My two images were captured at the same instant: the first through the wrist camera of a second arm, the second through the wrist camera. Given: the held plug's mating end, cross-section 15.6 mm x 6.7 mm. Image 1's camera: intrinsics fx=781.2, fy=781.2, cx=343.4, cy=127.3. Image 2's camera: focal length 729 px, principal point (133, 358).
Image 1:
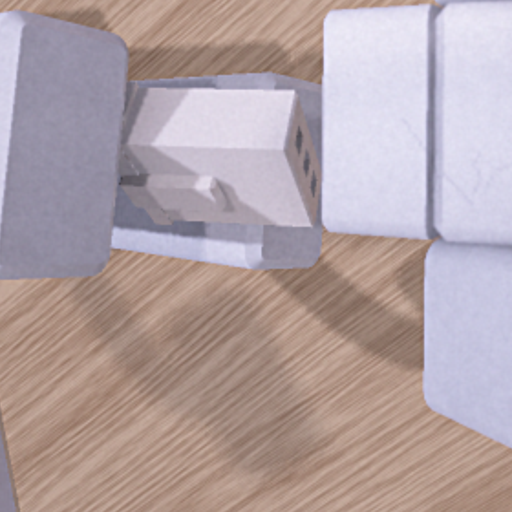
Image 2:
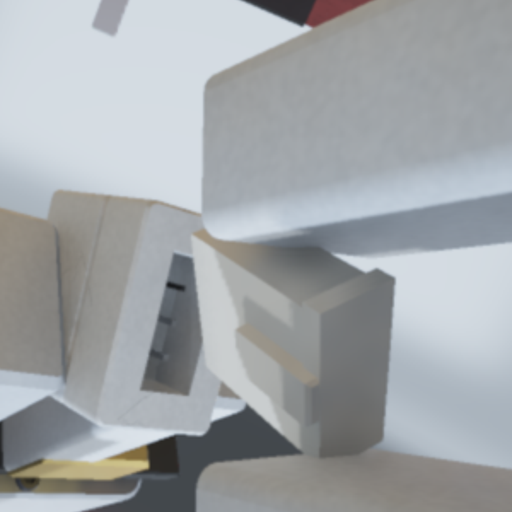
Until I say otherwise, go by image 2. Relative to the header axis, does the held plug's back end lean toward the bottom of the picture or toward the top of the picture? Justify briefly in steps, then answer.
Leading end at (225, 290)
10 mm back along its center line: (289, 336)
If it were straight, that would be at (298, 308)
The difference has a component of 29.0 px toward the bottom of the picture
At about 11.35 px/mm, that's 29.0 / 11.35 = 2.6 mm
Its back end leans asin(2.6 / 10) = 15° that way, so its leading end points toward the top of the picture
So: down
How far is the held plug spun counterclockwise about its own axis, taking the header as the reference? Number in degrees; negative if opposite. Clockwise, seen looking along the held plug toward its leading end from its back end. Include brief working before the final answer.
Across its leading end, its midline runs from (197, 303) to (253, 278)
Matched to the header, that would run from (200, 284) to (249, 296)
So it's rolled about 34° counterclockwise
So: 34
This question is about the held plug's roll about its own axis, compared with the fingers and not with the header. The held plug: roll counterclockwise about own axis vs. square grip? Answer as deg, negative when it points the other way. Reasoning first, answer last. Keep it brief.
Across its leading end, its midline runs from (197, 303) to (253, 278)
Square in the fingers, that would run from (199, 288) to (251, 292)
So it's rolled about 27° counterclockwise
So: 27
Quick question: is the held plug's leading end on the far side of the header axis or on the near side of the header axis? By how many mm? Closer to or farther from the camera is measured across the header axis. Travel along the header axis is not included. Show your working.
Image 2: leading end at (225, 290), header at (181, 326)
Image 1: leading end at (306, 162), header at (385, 121)
Let g be the gap along the axis, d the offset away from image 2's camera, and s the offset downward in image 2
s ≈ -4.9 mm
In image 2 it looks 3.0 mm out along the axis: 0.62 g + 0.78 d + 0.04 s = 3.0
In image 1 it looks 8.0 mm out along the axis: 0.93 g + 0.02 d + 0.38 s = 8.0
Solving: g = 10.7 mm, d = -4.4 mm
So: near side, 4.4 mm
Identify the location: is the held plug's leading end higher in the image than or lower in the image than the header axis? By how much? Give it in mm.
higher, 4.9 mm
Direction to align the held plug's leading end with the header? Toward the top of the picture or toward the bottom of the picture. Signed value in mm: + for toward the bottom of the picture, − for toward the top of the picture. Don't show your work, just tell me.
4.9
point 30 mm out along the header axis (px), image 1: (124, 119)
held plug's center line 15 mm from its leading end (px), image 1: (167, 157)
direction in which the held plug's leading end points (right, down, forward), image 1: [0.98, 0.03, -0.18]
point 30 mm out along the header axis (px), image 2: (398, 399)
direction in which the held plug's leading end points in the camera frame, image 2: [-0.47, -0.48, 0.74]
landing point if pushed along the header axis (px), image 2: (163, 275)
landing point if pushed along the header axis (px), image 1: (406, 166)
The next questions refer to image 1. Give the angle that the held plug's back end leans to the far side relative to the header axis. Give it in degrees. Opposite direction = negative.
-15
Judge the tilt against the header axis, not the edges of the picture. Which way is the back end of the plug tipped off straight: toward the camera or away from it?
The back end is tipped toward the camera.
